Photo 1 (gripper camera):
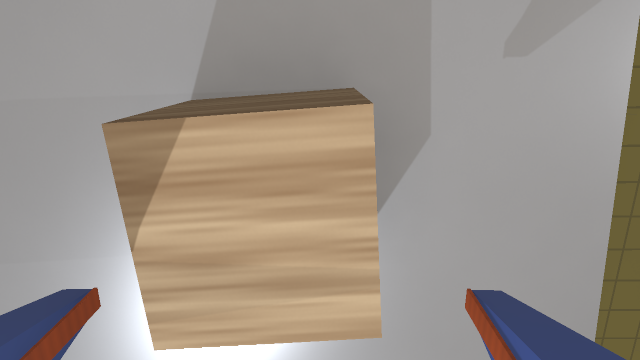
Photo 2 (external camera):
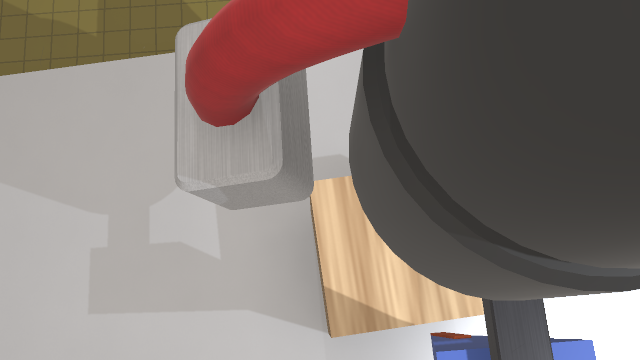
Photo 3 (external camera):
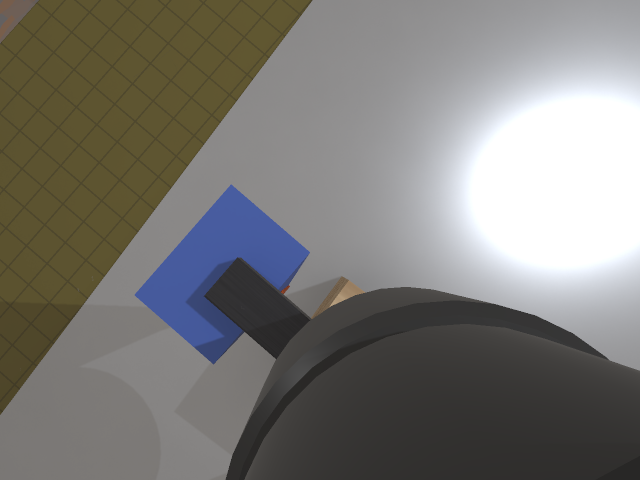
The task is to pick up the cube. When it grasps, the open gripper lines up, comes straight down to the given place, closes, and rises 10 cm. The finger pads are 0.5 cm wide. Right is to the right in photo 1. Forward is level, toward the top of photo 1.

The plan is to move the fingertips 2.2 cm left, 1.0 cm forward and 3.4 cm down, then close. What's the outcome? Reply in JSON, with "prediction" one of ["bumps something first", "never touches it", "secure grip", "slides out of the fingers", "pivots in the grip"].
{"prediction": "bumps something first"}

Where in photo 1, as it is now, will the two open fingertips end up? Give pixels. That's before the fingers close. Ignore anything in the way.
(86, 204) and (359, 204)

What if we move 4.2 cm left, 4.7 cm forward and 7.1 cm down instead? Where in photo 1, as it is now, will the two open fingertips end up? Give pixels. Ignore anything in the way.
(73, 76) and (298, 75)

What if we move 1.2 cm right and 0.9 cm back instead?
(157, 331) and (513, 333)
